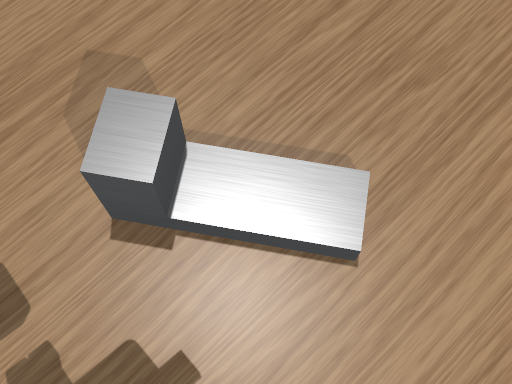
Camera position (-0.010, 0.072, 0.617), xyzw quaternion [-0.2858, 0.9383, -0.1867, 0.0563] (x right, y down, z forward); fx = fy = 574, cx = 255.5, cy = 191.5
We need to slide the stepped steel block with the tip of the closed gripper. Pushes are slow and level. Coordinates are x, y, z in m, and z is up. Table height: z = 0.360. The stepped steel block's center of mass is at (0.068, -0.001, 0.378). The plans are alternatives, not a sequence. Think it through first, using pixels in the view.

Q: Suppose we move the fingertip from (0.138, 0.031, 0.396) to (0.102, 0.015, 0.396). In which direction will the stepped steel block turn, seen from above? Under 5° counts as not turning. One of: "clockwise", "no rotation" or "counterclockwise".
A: Center of mass: (202, 180)
Path: (23, 138) to (113, 151)
The line of the push goes through the center of mass.
That leaves almost no lever to turn it.
Answer: no rotation

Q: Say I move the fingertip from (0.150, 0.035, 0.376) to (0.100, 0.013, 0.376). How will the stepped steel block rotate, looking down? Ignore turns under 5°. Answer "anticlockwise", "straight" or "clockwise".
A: Center of mass: (202, 180)
Path: (15, 150) to (128, 169)
The line of the push goes through the center of mass.
That leaves almost no lever to turn it.
Answer: straight

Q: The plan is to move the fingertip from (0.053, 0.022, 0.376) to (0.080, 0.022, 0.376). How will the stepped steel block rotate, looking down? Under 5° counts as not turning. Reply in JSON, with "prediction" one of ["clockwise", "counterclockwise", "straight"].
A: Center of mass: (202, 180)
Path: (199, 239) to (152, 207)
Looking along the push, its line passes 0.023 m left of the center of mass.
Pushing on the left turns it clockwise.
Answer: {"prediction": "clockwise"}

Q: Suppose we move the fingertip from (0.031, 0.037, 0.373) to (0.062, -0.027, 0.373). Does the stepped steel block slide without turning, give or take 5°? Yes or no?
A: Center of mass: (202, 180)
Path: (220, 297) to (245, 150)
Looking along the push, its line passes 0.017 m right of the center of mass.
Pushing on the right turns it counterclockwise.
Answer: No

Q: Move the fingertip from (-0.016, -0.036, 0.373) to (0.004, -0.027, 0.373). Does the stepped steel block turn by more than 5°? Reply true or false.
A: Center of mass: (202, 180)
Path: (400, 222) to (351, 213)
Looking along the push, its line passes 0.002 m left of the center of mass.
That leaves almost no lever to turn it.
Answer: false
